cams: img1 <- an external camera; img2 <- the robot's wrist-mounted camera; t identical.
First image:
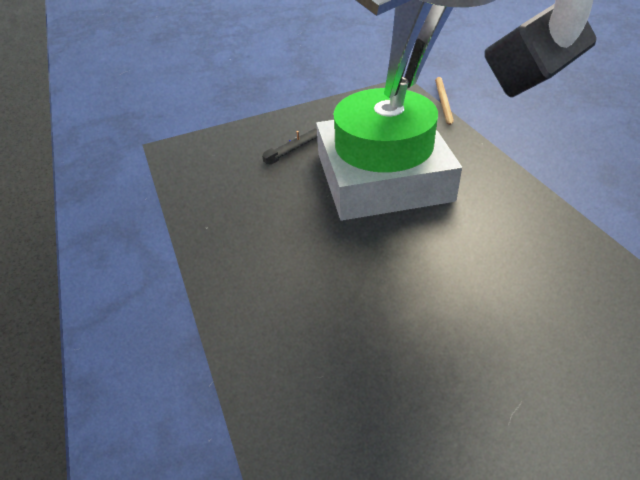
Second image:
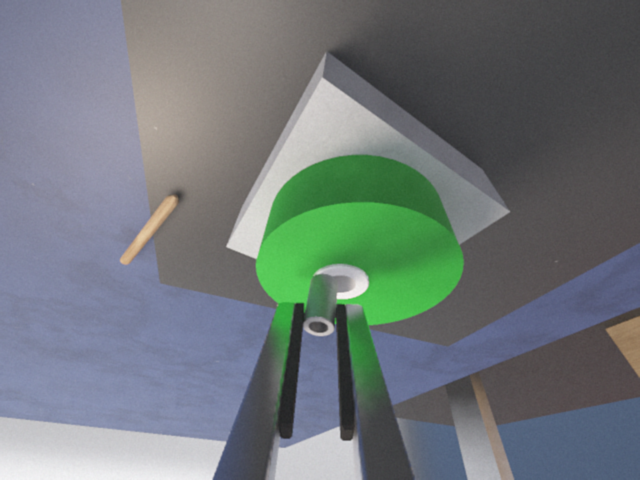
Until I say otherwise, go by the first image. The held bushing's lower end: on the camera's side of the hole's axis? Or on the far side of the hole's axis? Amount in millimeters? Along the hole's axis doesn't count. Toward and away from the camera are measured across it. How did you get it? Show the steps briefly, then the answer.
The first image: tip at (396, 103), hole at (389, 107)
The second image: tip at (324, 283), hole at (340, 284)
Let g be the gap along the axis, d the offset away from the first image's camera, and s the offset to the right in the first image
s ≈ 4.3 mm
In the first image it looks 2.1 mm out along the axis: 0.87 g + 0.48 d = 2.1
In the second image it looks -5.1 mm across the axis (right is positive): -0.8 d - 0.6 s = -5.1
Solving: g = 0.7 mm, d = 3.2 mm
Answer: far side, 3.2 mm

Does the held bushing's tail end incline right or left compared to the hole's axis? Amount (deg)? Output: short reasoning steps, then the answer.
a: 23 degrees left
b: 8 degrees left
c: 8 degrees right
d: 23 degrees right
Tip at (396, 103)
10 mm back along its center line: (399, 89)
If it were straight, that would be at (397, 88)
The difference has a component of 2.3 px right
At about 1.68 px/mm, that's 2.3 / 1.68 = 1.4 mm
Its tail end leans asin(1.4 / 10) = 8° that way, so its tip points left
Answer: c

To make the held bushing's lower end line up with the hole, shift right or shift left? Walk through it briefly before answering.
Tip at (396, 103), hole at (389, 107)
Gap along the axis ≈ 0.7 mm
Pushed straight in, it lands at (396, 104)
Its miss has a component of 7.0 px right
Scale that way ≈ 1.64 px/mm
Offset = 7.0 / 1.64 = 4.3 mm
Answer: left
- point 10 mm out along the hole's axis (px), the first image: (389, 92)
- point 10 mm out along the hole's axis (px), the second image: (340, 313)
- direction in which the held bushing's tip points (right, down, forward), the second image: [0.11, -0.62, 0.78]
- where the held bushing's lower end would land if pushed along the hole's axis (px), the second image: (324, 281)
